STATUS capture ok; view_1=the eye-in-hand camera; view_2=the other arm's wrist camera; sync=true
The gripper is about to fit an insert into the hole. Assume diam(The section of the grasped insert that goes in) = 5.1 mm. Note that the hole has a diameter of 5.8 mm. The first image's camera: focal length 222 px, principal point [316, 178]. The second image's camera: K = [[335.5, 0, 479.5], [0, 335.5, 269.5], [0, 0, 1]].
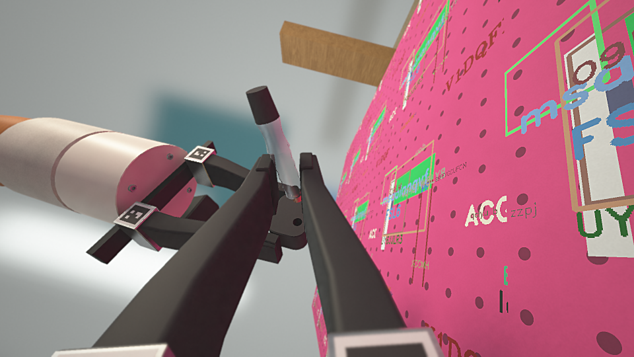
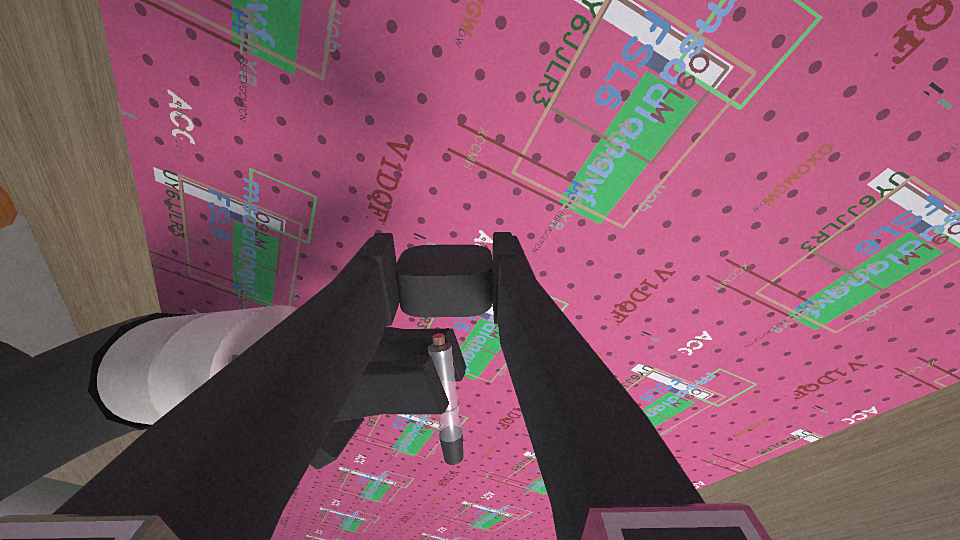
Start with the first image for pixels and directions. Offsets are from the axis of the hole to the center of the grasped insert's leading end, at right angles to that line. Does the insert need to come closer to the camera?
No.
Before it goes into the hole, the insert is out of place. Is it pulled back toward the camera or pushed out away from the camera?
Pulled back
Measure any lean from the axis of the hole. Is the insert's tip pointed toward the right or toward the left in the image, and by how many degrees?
Toward the right, 11.0°
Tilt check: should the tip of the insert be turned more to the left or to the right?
left
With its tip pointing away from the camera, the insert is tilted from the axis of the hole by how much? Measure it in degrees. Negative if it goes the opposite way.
-11.0
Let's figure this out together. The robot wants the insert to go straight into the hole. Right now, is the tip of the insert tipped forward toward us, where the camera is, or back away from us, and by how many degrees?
Forward toward us, 11.0 degrees.
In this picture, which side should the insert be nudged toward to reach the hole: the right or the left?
It should be nudged toward the left.
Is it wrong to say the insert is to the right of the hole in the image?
No
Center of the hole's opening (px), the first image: [297, 222]
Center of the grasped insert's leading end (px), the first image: [297, 199]
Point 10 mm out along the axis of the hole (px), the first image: [296, 212]
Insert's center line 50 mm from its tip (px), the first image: [264, 112]
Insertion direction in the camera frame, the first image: [0.01, 0.71, 0.71]
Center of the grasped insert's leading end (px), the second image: [438, 335]
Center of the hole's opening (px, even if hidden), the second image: [434, 290]
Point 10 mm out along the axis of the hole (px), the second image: [436, 312]
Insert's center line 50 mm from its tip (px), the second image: [451, 439]
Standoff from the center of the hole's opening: 23 mm
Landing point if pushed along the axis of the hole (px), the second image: [434, 288]
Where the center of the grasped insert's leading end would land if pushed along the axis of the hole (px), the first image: [300, 223]
